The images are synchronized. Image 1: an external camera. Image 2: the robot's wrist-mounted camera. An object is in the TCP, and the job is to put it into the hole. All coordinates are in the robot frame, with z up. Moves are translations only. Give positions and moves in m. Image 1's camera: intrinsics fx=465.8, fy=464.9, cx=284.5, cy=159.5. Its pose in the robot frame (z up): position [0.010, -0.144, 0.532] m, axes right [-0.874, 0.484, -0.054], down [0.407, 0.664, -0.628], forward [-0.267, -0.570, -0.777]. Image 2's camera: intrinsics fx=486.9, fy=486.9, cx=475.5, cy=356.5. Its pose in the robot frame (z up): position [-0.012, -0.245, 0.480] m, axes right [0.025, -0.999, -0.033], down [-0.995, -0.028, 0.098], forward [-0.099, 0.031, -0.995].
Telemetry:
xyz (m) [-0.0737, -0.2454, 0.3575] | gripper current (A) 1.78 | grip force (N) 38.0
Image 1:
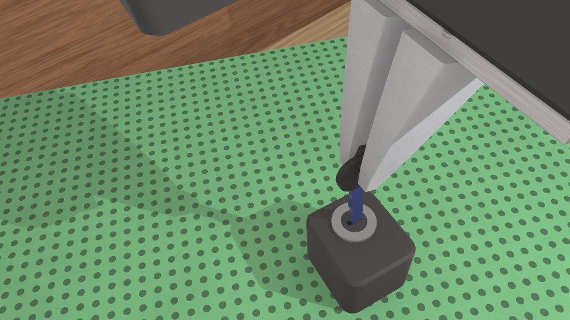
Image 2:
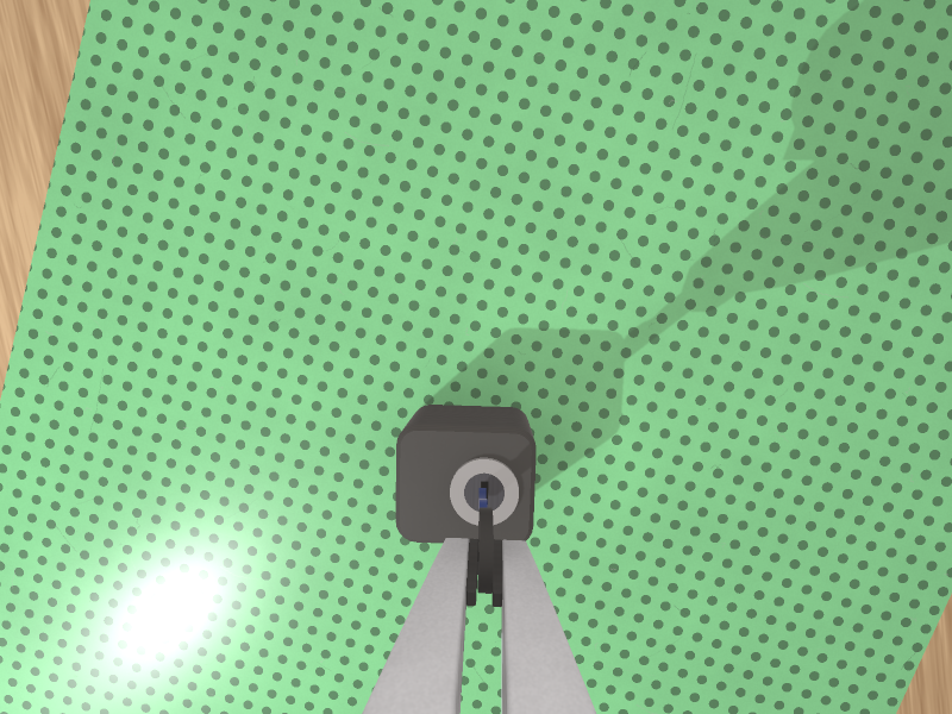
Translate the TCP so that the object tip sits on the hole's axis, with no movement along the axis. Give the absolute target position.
[-0.0738, -0.2462, 0.3575]
